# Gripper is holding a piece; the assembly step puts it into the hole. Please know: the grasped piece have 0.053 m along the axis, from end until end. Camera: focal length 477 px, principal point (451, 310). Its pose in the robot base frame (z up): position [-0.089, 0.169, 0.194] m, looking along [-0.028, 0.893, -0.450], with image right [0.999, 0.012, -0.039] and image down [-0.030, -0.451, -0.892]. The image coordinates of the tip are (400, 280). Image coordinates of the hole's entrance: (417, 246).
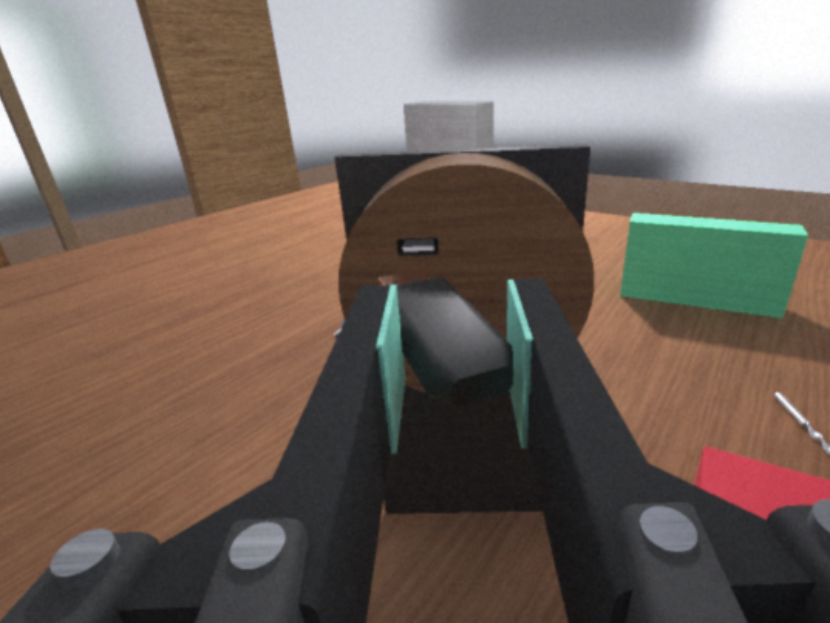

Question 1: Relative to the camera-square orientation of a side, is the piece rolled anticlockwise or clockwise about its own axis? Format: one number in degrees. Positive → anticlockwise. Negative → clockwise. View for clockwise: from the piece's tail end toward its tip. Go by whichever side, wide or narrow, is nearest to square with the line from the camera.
-30
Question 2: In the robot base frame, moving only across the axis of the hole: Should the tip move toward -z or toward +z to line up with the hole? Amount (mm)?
2 mm +z
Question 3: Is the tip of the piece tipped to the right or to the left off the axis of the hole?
left
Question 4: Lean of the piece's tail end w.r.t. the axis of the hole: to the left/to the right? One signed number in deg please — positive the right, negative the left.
+22
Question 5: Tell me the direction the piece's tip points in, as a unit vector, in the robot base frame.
[-0.39, 0.92, 0.02]
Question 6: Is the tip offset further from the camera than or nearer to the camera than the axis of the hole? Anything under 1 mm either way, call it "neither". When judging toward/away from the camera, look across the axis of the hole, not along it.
further
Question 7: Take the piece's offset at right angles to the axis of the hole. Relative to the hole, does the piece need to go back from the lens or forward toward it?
Forward toward the lens, 3 mm.
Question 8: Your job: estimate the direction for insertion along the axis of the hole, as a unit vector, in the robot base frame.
[0.00, 1.00, 0.00]
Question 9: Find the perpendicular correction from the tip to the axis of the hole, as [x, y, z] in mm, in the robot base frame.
[3.3, 0.0, 1.9]
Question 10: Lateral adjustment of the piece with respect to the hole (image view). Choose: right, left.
Right
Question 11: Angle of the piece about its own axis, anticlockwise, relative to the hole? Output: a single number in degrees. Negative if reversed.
0
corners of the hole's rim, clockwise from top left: (397, 240), (437, 238), (437, 253), (398, 255)
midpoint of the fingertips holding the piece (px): (454, 331)
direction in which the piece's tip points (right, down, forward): [-0.38, -0.42, 0.83]
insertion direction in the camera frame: [0.01, -0.45, 0.89]
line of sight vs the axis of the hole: 20 deg
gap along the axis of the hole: 22 mm
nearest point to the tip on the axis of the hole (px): (411, 273)
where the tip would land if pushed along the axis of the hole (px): (407, 253)
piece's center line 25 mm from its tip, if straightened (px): (388, 323)
